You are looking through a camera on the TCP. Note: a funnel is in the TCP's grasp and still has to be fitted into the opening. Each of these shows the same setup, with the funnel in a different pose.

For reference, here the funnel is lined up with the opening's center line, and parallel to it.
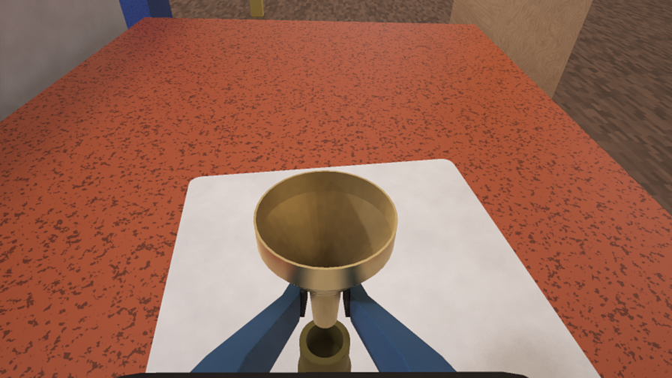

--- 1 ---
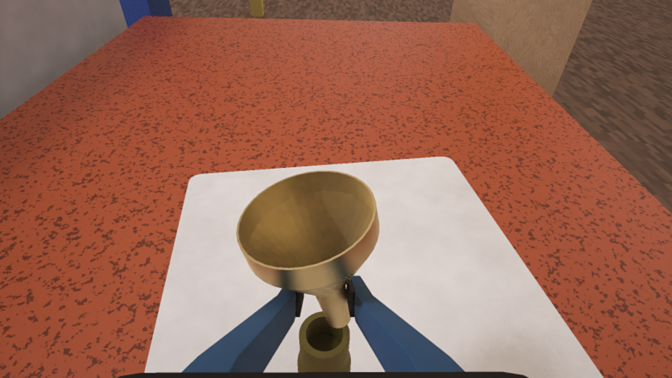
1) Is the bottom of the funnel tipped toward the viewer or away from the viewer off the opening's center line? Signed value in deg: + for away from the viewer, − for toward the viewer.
0

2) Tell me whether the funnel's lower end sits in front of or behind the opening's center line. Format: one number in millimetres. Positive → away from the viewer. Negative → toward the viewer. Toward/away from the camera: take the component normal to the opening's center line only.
-2.0

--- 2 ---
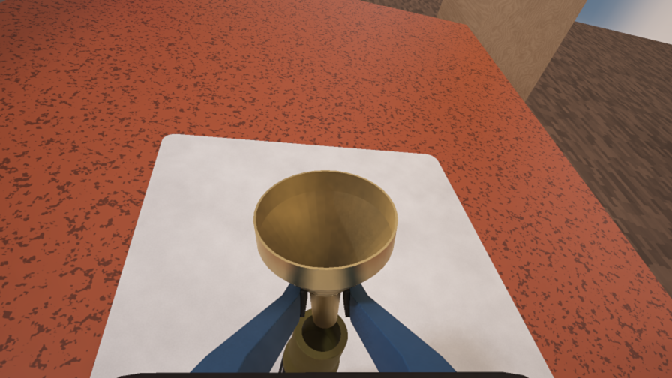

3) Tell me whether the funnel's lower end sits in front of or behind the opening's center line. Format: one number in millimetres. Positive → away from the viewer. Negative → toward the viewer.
+4.1
